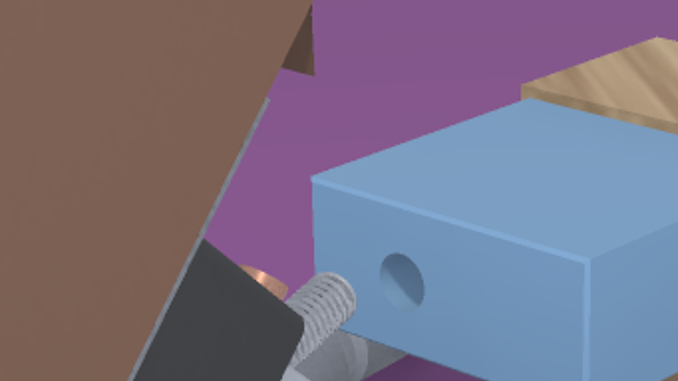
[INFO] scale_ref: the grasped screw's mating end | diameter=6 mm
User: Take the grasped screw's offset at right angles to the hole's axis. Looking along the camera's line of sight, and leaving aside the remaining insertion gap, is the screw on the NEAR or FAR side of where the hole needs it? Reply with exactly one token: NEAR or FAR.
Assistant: NEAR
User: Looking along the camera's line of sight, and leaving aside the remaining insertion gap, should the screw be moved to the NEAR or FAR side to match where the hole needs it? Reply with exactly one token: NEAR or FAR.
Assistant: FAR
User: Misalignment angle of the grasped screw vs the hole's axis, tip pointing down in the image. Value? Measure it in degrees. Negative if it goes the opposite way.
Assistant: -13
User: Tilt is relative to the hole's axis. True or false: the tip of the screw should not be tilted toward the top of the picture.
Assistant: True
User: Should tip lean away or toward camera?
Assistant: toward
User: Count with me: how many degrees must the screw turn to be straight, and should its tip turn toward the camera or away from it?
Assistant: 10 degrees, toward the camera.
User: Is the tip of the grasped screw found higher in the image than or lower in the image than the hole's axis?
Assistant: Higher
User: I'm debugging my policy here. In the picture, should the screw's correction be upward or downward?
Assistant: Downward
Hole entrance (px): [401, 282]
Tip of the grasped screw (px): [334, 295]
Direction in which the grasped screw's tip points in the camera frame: [0.47, -0.48, 0.74]
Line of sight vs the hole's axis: 47 degrees
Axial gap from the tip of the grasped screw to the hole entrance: 20.6 mm
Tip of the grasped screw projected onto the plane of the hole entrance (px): [463, 243]
